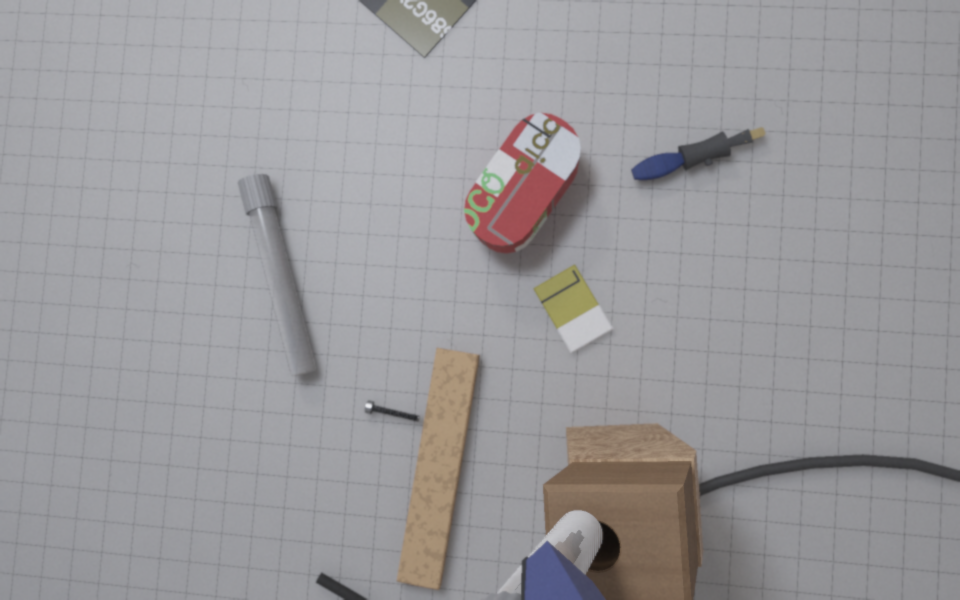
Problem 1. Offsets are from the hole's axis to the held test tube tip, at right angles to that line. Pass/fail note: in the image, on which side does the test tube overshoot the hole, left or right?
Left
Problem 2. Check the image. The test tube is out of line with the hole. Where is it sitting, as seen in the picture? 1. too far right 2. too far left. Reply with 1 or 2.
2
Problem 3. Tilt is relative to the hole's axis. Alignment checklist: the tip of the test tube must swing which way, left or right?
right
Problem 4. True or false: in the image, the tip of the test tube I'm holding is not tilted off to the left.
False
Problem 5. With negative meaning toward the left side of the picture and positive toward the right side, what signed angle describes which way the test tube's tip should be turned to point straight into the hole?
+2°
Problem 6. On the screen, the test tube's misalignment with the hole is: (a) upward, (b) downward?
(a) upward
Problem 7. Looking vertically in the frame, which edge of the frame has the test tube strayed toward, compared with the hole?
The top edge
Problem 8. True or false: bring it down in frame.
True
